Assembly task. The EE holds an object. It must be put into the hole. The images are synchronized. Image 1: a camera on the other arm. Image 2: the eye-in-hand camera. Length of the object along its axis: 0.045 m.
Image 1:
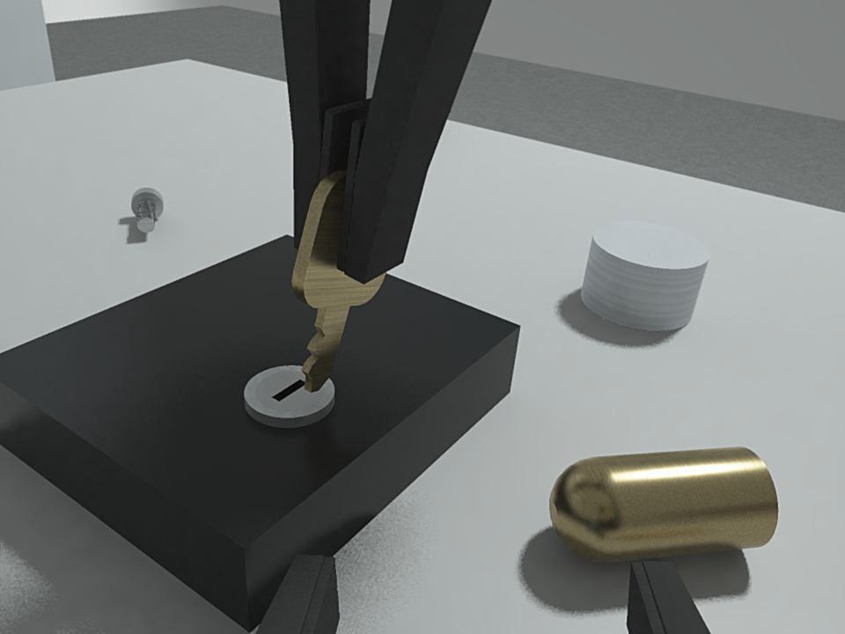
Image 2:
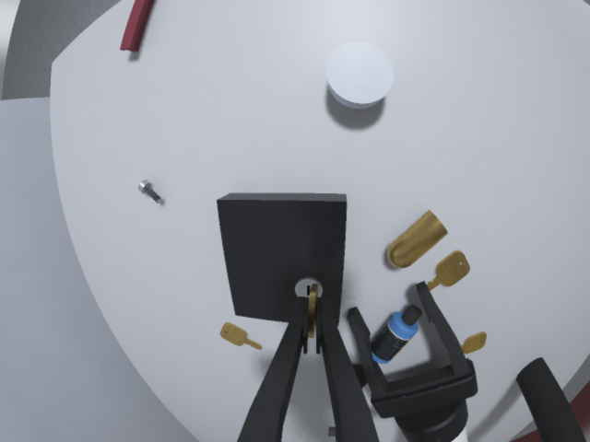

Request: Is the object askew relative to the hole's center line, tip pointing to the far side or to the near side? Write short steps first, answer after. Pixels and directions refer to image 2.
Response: If it were straight, the object would be seen about 36° from end-on
It's seen about 17° from end-on
Its rear end leans 36 - 17 = 19° to the near side, so its tip points to the far side
Answer: Far side

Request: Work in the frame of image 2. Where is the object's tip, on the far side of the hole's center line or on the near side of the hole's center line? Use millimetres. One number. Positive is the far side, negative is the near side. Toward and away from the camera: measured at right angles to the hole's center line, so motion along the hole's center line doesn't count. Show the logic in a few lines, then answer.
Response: Image 2: tip at (316, 293), hole at (308, 290)
Image 1: tip at (311, 390), hole at (289, 390)
Let g be the gap along the axis, d the offset away from image 2's camera, and s the offset to the right in image 2
s ≈ 5.8 mm
In image 2 it looks 0.7 mm out along the axis: 0.59 g + 0.81 d - 0.02 s = 0.7
In image 1 it looks -0.1 mm out along the axis: 0.81 g - 0.35 d - 0.47 s = -0.1
Solving: g = 2.8 mm, d = -1.0 mm
Answer: -1.0

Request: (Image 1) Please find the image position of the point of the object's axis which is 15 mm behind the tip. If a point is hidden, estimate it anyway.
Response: (329, 321)

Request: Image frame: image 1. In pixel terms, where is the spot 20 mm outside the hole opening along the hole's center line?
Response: (288, 306)

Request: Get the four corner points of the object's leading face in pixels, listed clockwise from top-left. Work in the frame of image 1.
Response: (304, 389), (311, 387), (318, 390), (311, 392)

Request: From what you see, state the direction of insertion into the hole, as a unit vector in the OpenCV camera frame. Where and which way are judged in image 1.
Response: [-0.07, 0.86, 0.50]

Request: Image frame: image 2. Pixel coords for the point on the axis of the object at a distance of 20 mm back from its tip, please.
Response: (314, 303)

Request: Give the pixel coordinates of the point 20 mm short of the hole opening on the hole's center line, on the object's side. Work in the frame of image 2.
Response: (304, 309)

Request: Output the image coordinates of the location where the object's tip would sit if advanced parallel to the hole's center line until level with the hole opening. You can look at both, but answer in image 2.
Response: (317, 291)

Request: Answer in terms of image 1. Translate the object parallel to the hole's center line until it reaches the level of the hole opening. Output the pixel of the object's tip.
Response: (311, 401)
